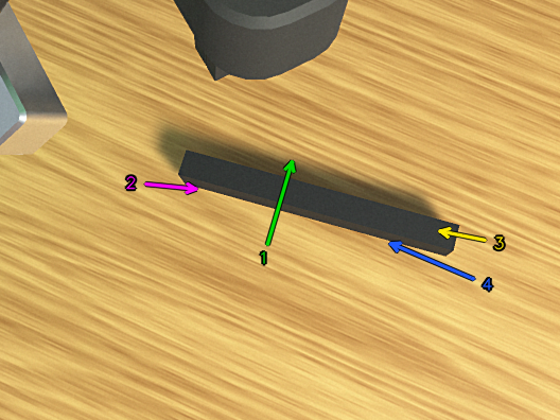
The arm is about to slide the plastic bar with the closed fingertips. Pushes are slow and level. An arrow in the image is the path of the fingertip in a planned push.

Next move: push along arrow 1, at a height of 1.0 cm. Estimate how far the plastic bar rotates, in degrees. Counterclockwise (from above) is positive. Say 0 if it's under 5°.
-27
